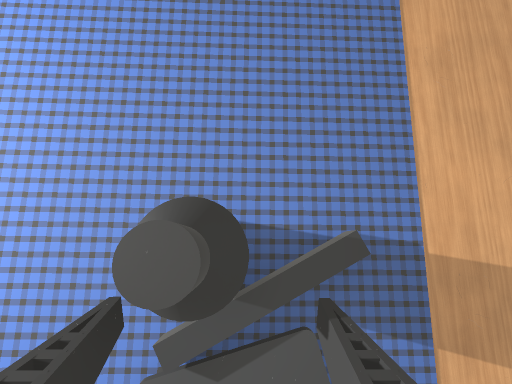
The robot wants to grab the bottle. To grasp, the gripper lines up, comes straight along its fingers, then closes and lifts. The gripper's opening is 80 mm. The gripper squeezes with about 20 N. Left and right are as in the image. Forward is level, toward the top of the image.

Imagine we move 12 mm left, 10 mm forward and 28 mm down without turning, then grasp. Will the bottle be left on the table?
No
